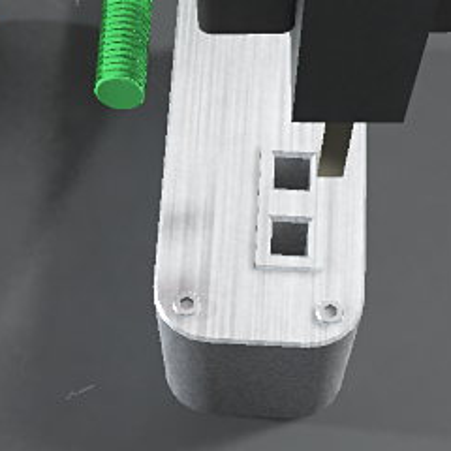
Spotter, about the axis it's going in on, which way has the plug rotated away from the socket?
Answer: Counterclockwise

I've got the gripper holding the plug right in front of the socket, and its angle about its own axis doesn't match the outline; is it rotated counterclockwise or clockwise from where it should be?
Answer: It's rotated 3° counterclockwise from where it should be.

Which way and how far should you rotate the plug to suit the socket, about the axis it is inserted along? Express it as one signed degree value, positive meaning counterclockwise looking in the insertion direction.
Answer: -3°

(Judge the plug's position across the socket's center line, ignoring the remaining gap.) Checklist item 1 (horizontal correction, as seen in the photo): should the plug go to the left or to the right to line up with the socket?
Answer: Left

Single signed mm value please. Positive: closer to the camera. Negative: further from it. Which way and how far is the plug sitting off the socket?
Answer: 1

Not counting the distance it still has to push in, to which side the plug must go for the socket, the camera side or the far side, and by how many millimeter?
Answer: To the far side, 1 mm.

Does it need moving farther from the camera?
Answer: Yes.

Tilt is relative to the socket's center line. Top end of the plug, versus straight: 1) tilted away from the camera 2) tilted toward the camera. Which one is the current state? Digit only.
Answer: 2
